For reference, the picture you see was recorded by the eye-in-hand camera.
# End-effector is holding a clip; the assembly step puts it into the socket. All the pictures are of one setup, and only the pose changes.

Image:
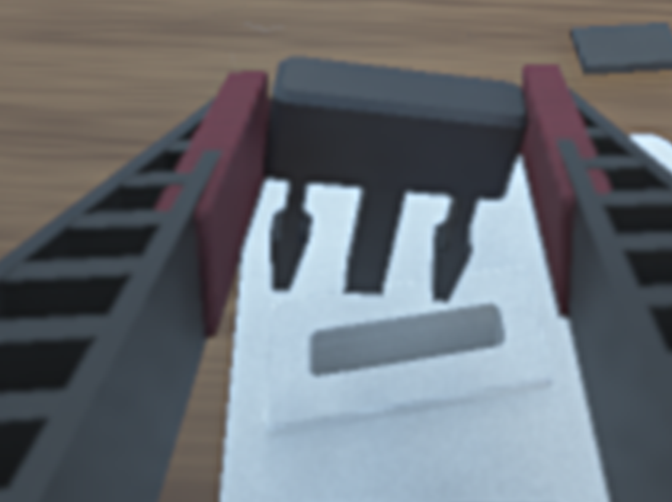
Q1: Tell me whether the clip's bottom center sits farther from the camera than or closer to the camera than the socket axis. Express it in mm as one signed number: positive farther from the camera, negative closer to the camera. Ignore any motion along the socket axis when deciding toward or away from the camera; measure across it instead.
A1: +1.4
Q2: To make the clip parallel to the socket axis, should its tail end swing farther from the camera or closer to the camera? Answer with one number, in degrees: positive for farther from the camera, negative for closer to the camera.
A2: -4
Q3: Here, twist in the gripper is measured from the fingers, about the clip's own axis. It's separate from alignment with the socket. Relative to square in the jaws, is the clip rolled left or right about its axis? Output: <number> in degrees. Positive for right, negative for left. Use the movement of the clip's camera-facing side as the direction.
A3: 0
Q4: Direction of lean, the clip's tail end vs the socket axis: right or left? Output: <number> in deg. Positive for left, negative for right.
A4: -11

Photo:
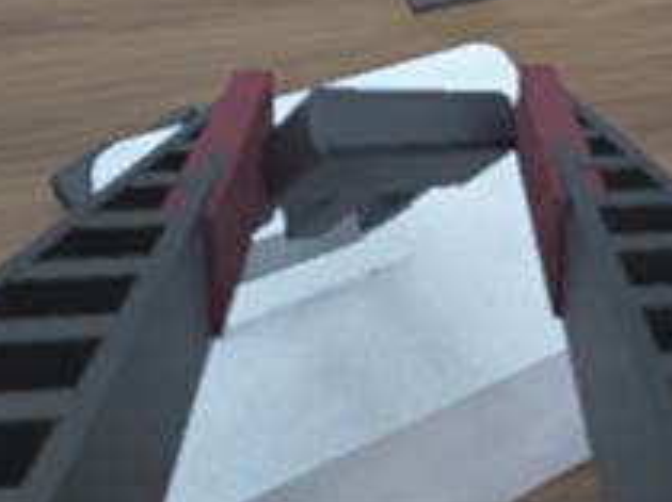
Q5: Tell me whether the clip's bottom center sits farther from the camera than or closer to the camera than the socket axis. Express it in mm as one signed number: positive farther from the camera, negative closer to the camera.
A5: -4.7
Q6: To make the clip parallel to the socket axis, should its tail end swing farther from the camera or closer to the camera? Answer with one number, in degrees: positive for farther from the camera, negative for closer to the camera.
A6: +21
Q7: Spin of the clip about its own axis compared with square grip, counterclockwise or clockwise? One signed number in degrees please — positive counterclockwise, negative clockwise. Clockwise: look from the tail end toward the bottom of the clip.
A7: +16
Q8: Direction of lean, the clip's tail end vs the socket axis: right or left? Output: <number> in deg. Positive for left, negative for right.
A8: -28
